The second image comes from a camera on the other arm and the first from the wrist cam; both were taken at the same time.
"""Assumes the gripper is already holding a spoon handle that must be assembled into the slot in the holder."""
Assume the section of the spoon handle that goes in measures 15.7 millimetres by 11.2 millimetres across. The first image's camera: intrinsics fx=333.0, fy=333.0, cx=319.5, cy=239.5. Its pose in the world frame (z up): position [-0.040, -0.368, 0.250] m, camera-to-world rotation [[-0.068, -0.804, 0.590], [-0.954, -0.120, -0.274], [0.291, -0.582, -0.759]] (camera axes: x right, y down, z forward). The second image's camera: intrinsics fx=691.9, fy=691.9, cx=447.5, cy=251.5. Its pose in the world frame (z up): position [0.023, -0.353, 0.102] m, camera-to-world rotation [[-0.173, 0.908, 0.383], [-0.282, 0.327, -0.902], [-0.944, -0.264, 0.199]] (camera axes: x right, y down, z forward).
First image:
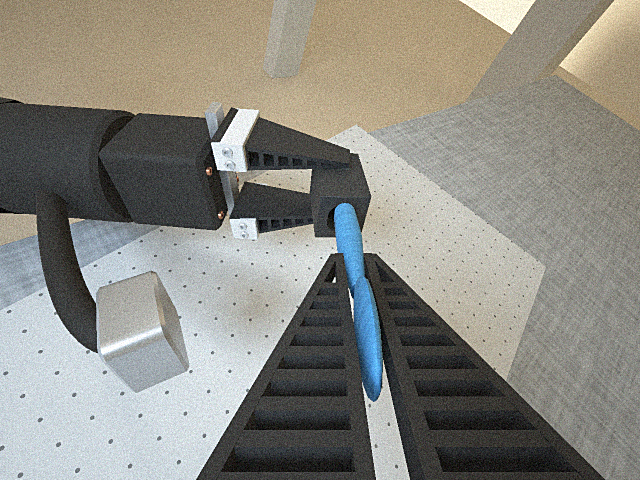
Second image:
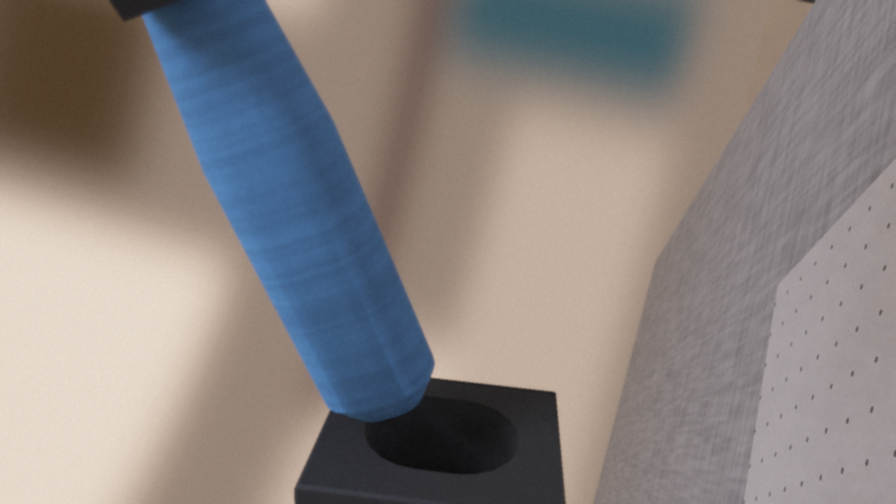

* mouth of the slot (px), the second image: [441, 431]
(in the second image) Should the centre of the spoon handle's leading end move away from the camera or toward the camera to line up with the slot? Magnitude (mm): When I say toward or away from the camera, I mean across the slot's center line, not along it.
0.3 mm toward
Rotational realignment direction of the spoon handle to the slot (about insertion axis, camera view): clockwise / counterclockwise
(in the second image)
clockwise
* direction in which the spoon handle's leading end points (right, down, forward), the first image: [0.00, -0.42, 0.91]
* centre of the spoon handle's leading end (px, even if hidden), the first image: [344, 214]
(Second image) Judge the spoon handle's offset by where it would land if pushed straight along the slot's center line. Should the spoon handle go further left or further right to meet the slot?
right
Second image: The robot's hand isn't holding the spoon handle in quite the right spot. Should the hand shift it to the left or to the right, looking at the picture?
It should shift it to the right.
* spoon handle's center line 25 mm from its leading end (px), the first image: [347, 232]
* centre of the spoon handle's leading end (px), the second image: [390, 401]
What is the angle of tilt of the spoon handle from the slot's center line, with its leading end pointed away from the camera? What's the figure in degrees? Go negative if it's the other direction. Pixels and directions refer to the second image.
6
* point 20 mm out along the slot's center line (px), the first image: [347, 244]
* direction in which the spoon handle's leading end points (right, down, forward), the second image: [0.32, 0.85, 0.42]
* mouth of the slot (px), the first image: [341, 218]
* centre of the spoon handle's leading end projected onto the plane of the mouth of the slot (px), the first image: [343, 209]
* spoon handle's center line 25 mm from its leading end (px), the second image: [315, 244]
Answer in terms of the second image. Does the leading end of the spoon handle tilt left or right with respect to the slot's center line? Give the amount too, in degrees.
23 degrees right
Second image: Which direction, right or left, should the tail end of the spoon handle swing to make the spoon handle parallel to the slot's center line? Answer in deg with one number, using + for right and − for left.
23
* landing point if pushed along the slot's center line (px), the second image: [388, 427]
